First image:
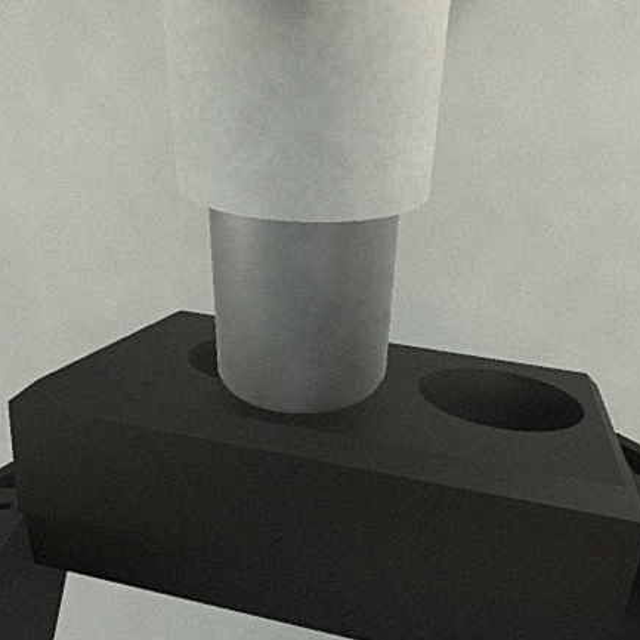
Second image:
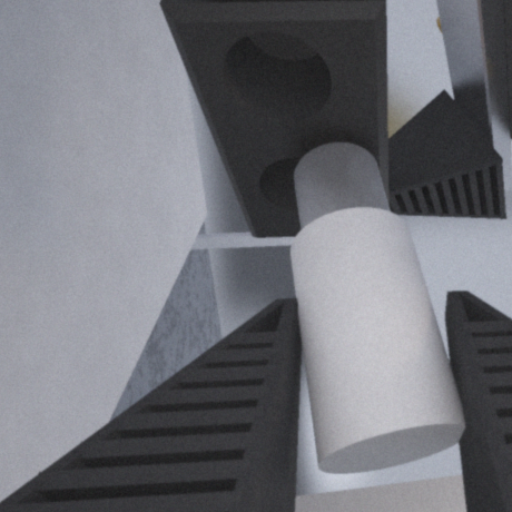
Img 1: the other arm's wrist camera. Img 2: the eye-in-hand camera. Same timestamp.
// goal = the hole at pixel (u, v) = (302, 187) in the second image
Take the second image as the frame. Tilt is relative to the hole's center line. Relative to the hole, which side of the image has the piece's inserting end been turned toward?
Left
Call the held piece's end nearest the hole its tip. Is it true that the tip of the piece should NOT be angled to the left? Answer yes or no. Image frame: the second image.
yes
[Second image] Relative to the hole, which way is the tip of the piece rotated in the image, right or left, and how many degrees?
Left, 10 degrees
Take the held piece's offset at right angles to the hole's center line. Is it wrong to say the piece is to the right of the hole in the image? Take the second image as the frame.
No
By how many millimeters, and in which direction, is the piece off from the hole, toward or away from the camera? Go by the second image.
8.0 mm toward the camera
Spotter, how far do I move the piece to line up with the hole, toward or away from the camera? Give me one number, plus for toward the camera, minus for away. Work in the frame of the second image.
-8.0 mm
